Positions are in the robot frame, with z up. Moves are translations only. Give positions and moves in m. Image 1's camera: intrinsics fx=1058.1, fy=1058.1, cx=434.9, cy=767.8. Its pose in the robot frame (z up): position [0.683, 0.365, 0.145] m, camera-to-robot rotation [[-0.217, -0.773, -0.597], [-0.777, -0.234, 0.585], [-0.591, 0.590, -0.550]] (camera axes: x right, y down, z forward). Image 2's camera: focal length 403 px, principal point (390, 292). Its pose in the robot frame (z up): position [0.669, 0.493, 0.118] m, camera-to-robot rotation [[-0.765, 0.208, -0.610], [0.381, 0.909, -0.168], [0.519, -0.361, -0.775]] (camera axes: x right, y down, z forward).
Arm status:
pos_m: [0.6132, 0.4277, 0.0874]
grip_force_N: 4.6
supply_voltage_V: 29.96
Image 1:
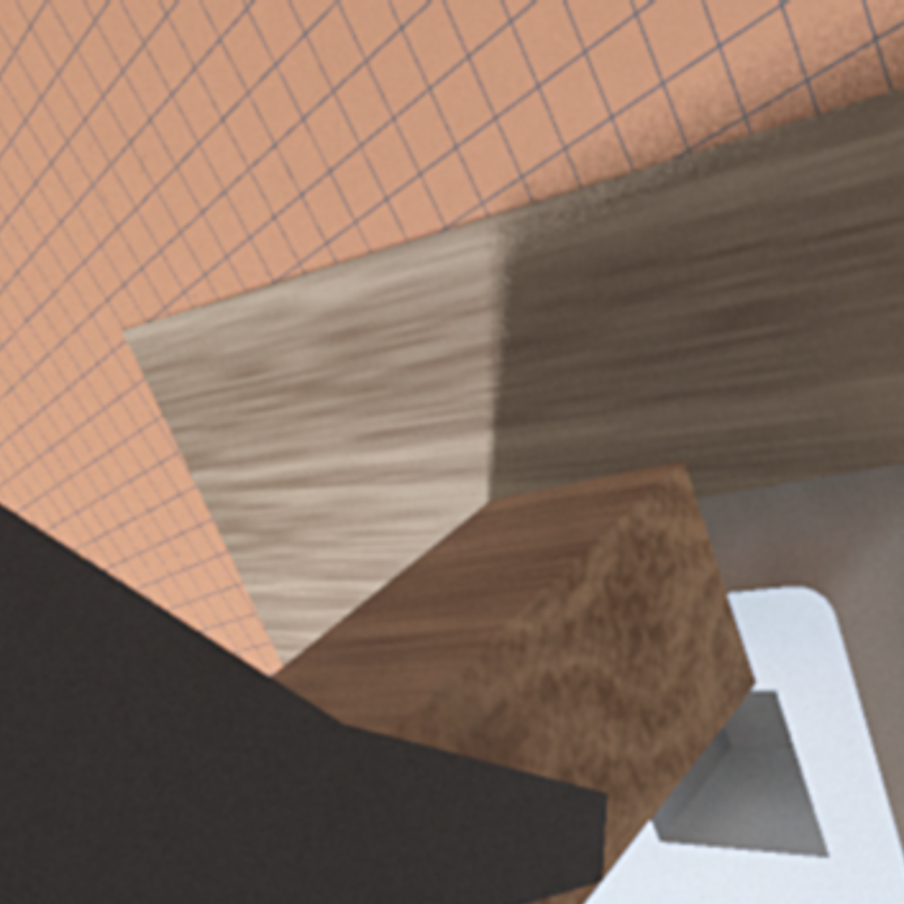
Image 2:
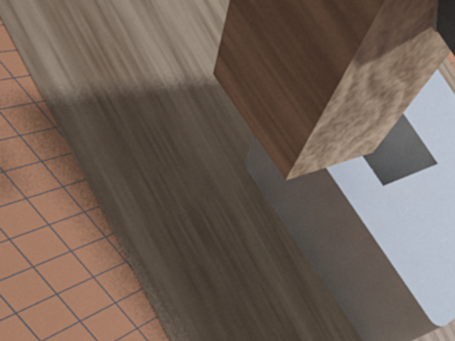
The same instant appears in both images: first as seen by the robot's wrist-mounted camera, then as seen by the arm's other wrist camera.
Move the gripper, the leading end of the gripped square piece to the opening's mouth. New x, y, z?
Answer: [0.5757, 0.4234, 0.0764]

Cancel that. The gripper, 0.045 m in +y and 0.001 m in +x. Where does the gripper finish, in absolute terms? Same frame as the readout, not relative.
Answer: [0.6142, 0.4727, 0.0874]
